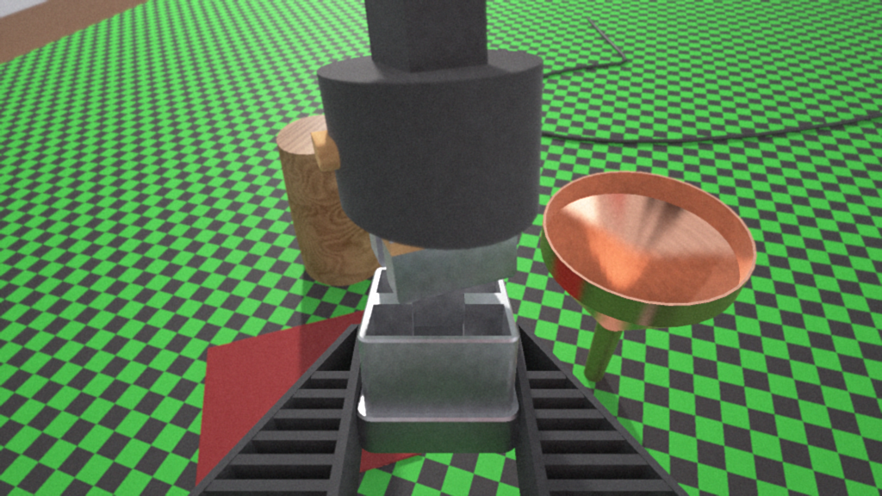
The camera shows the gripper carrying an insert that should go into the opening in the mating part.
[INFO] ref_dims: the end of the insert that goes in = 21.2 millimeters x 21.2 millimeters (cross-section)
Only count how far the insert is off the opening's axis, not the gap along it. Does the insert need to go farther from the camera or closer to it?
Closer to the camera, by 2.1 mm.

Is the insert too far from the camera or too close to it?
Too far from the camera, by 2.1 mm.

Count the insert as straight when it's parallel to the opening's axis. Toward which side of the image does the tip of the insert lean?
Right

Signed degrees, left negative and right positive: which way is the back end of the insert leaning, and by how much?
-4.3°

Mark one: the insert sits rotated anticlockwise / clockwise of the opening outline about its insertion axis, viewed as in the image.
anticlockwise

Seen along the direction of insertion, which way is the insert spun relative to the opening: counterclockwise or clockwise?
It's spun counterclockwise.

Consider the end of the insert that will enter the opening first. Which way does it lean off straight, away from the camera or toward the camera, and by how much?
Away from the camera, 2.8°
